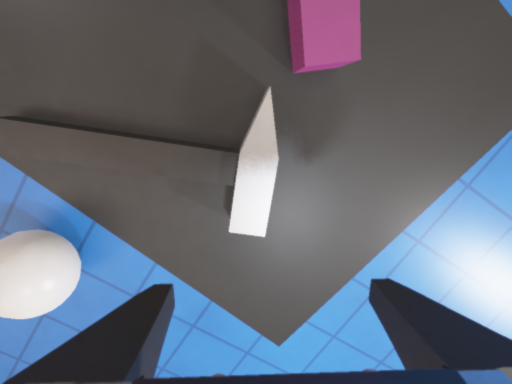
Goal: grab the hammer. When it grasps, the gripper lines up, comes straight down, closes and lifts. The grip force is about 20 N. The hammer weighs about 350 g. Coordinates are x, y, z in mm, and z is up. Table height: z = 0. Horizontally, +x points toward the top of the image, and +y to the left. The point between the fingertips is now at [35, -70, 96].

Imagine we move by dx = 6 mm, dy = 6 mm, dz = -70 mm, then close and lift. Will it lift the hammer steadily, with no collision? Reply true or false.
false
